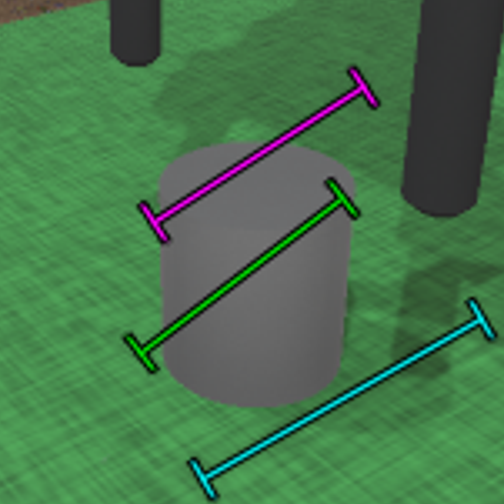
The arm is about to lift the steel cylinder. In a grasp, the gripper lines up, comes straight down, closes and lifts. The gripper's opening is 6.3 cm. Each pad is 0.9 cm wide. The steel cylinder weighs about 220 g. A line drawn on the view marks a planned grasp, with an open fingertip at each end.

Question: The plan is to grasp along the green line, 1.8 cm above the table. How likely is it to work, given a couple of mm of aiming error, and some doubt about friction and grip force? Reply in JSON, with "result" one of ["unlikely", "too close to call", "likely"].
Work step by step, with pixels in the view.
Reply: Open fingertips: [140, 353] and [342, 198]
Way in: clear.
The fingers overlap it by 1.7 cm from their tips.
Width at the pads: 3.1 cm
Once gripped, the pads press on it head-on.
Weight: about 220 g
Center of mass: [253, 270], 0.0 cm horizontally from the middle of where it's gripped
The pads can hold that.
Answer: {"result": "likely"}
